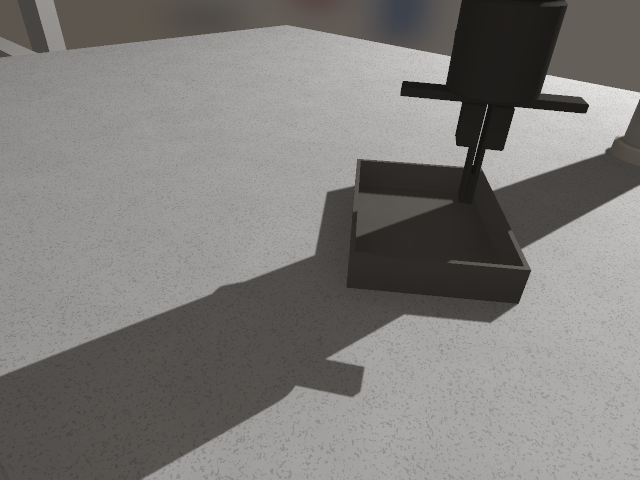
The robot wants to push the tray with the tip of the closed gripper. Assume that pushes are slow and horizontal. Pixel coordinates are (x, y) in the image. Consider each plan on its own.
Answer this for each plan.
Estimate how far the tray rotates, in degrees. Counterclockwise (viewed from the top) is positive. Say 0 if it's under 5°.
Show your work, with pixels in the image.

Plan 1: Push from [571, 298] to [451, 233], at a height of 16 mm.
Center of mass: [422, 225]
Looking along the push, its line passes 1 mm right of the center of mass.
The fingertip meets that side 45° from head-on, so it slides along it, and the force ends up left of the center of mass.
That turns it clockwise.
Answer: -7

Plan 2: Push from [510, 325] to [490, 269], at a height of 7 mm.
Center of mass: [422, 225]
Looking along the push, its line passes 51 mm right of the center of mass.
Pushing on the right turns it counterclockwise.
Answer: 10

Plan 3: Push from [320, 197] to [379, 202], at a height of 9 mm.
Center of mass: [422, 225]
Looking along the push, its line passes 39 mm left of the center of mass.
Pushing on the left turns it clockwise.
Answer: -11

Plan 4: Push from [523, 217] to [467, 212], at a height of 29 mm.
Center of mass: [422, 225]
Looking along the push, its line passes 3 mm left of the center of mass.
That leaves almost no lever to turn it.
Answer: 0

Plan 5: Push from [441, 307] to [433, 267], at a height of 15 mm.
Center of mass: [422, 225]
Looking along the push, its line passes 1 mm right of the center of mass.
That leaves almost no lever to turn it.
Answer: 0
